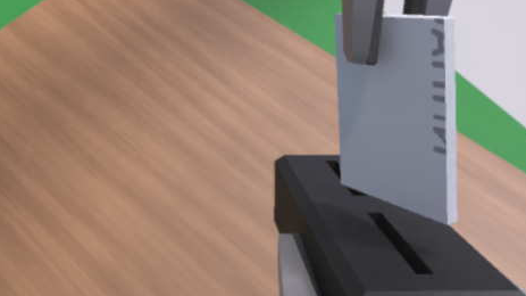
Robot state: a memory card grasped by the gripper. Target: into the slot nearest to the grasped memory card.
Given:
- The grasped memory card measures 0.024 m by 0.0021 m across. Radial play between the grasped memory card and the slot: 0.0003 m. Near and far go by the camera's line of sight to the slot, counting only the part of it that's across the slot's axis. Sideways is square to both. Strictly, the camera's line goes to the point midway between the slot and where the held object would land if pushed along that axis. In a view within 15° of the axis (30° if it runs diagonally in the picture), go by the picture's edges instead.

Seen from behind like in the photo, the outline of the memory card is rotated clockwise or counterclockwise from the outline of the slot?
counterclockwise

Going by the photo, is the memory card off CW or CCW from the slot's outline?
It's off 26.7° CCW.

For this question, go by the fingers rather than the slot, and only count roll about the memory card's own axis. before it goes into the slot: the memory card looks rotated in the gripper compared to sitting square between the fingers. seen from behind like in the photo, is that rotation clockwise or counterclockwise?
counterclockwise

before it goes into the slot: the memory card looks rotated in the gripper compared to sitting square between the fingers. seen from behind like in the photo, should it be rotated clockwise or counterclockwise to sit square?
clockwise

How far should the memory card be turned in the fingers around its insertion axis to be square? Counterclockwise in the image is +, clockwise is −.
-26.9°

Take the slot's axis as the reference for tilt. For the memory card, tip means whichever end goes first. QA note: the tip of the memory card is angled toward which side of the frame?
Right

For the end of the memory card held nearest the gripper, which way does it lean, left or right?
left

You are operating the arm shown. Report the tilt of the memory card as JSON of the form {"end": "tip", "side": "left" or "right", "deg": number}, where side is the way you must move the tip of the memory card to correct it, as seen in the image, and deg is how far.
{"end": "tip", "side": "left", "deg": 3.2}

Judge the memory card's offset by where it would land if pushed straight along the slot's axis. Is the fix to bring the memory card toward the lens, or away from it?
Toward the lens, 3.7 mm.

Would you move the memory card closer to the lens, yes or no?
Yes

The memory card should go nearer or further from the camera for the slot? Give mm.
Nearer, 3.7 mm.

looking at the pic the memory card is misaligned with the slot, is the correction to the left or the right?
to the right
